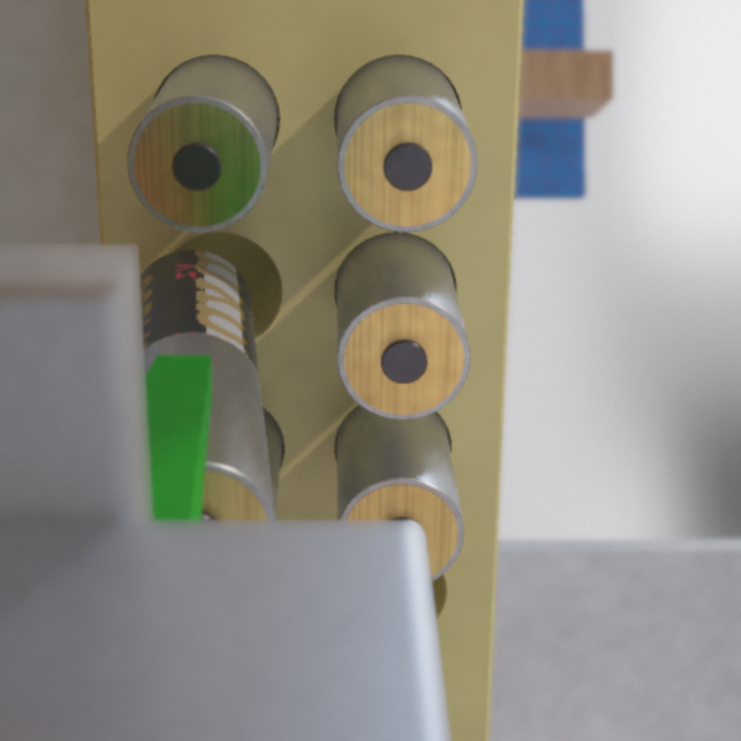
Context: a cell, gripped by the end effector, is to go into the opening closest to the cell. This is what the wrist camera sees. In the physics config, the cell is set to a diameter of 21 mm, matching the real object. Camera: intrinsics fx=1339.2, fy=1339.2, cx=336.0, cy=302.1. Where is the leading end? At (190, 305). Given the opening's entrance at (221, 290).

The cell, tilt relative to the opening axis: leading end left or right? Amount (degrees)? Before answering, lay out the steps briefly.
Leading end at (190, 305)
10 mm back along its center line: (191, 329)
If it were straight, that would be at (184, 325)
The difference has a component of 7.3 px right
At about 6.01 px/mm, that's 7.3 / 6.01 = 1.2 mm
Its tail end leans asin(1.2 / 10) = 7° that way, so its leading end points left
=> 7° left
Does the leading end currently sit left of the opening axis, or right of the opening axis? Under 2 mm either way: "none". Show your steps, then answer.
Leading end at (190, 305), opening at (221, 290)
Gap along the axis ≈ 8.0 mm
Pushed straight in, it lands at (195, 289)
Its miss has a component of 25.3 px left
Scale that way ≈ 5.58 px/mm
Offset = 25.3 / 5.58 = 4.5 mm
=> Left
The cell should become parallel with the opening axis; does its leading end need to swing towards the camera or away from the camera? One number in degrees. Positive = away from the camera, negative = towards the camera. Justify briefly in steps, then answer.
Leading end at (190, 305)
10 mm back along its center line: (191, 329)
If it were straight, that would be at (184, 325)
The difference has a component of 2.6 px away from the camera
At about 5.54 px/mm, that's 2.6 / 5.54 = 0.5 mm
Its tail end leans asin(0.5 / 10) = 3° that way, so its leading end points towards the camera
=> 3
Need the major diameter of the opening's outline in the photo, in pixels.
123
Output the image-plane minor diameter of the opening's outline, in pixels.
114
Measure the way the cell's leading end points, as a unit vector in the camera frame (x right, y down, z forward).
[-0.10, -0.41, 0.90]
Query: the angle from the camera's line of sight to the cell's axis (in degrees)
25
